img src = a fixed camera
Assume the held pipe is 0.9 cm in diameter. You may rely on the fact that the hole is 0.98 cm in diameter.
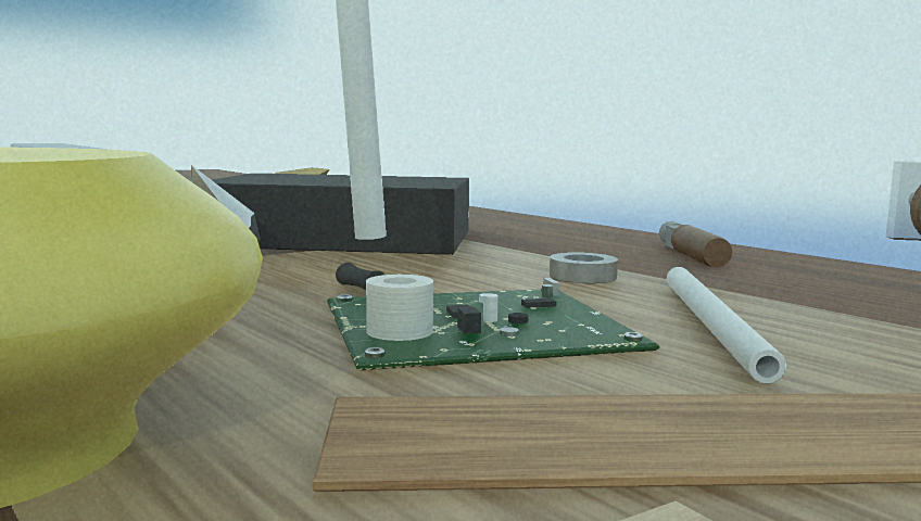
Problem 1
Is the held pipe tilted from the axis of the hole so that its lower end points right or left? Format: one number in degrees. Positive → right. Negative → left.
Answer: 4

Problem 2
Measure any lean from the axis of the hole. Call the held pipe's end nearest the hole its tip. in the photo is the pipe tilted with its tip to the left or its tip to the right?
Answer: right

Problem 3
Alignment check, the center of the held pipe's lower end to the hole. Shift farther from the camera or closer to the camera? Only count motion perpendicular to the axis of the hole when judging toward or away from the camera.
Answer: closer

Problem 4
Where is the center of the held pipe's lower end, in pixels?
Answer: (370, 236)

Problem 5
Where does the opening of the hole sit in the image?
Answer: (399, 280)

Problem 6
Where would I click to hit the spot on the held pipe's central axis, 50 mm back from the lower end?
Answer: (356, 60)

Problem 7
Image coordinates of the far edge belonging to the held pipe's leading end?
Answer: (371, 233)

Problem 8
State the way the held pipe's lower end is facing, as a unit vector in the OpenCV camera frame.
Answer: [0.05, 0.98, 0.21]

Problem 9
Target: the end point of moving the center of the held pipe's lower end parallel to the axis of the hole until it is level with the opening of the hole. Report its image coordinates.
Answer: (370, 277)
